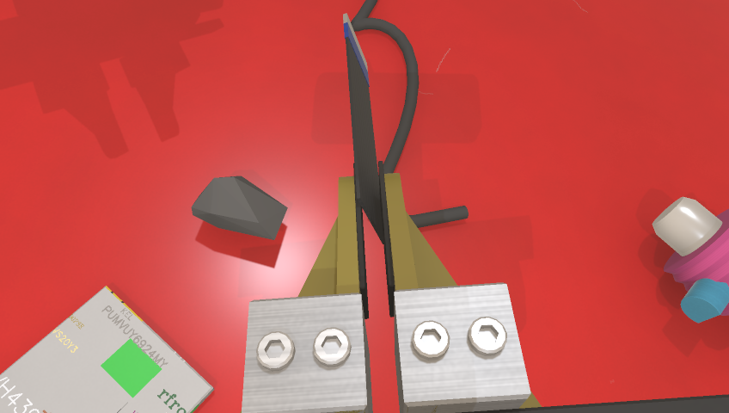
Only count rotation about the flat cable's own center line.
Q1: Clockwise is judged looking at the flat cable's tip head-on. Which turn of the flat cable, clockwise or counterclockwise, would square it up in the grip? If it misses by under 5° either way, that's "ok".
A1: counterclockwise
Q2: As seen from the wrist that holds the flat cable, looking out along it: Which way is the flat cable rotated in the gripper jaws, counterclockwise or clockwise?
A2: counterclockwise
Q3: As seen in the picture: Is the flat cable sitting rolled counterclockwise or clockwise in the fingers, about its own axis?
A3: counterclockwise
